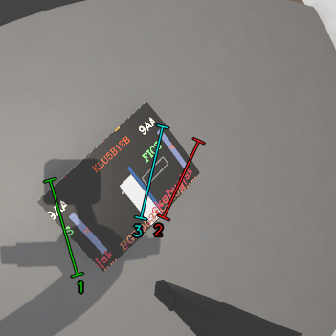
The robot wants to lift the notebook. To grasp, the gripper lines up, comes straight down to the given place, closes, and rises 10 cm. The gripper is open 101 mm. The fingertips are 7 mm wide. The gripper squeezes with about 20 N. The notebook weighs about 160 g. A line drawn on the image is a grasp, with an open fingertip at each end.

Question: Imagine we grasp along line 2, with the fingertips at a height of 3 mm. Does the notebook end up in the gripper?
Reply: No.
